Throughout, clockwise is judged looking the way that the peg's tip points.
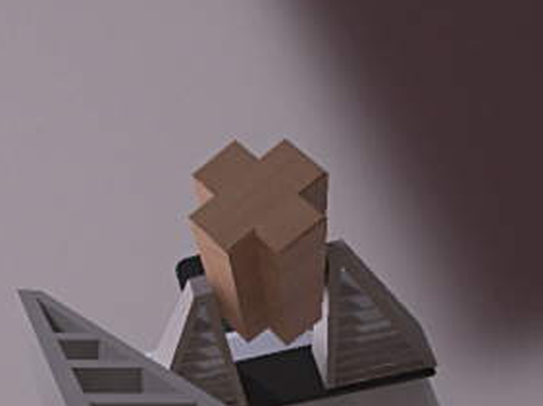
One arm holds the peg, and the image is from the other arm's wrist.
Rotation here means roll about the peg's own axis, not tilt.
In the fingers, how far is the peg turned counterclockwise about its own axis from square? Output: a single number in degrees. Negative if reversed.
-26

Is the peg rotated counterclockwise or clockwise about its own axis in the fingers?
Clockwise
